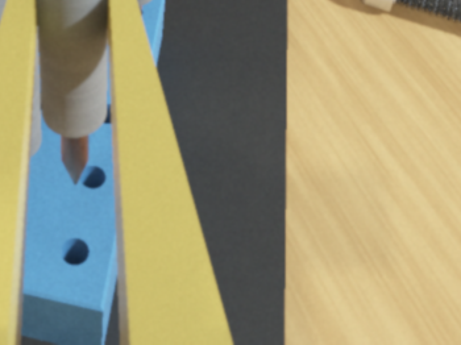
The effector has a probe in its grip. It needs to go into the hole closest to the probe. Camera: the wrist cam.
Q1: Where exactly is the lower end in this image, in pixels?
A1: [75, 183]
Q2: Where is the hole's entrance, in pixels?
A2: [75, 251]
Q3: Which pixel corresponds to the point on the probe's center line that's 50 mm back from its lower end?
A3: [72, 11]
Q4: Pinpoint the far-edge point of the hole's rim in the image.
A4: [75, 237]
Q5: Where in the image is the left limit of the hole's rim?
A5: [60, 251]
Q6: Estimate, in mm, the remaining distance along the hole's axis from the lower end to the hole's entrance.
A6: 21.9 mm
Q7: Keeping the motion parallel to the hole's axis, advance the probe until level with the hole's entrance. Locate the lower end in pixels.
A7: [75, 242]
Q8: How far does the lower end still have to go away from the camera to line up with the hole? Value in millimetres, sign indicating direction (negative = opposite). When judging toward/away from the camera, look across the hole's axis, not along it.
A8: -2.0
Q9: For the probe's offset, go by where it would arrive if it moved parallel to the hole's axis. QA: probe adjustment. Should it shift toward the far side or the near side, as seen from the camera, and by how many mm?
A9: Near side, 2.0 mm
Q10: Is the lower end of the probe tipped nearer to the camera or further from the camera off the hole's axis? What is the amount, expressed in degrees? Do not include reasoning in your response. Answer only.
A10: 0°
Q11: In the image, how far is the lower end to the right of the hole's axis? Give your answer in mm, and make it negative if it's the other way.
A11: 0.1
